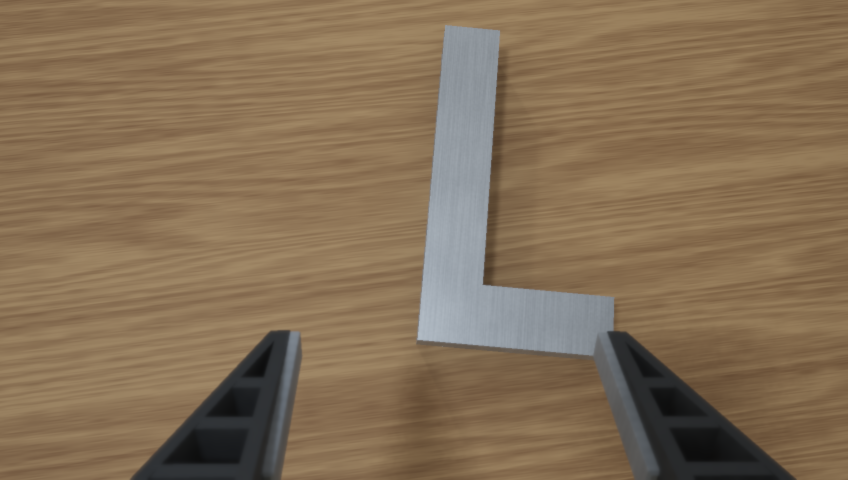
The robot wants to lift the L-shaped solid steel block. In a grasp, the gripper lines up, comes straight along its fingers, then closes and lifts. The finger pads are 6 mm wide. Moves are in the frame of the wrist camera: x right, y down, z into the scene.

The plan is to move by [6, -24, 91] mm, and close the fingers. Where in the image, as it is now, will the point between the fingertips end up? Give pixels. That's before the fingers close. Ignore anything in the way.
[459, 225]

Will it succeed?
Yes.

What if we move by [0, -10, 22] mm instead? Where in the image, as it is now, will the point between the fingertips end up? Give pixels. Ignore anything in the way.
[445, 282]

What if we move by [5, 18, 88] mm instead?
[454, 361]
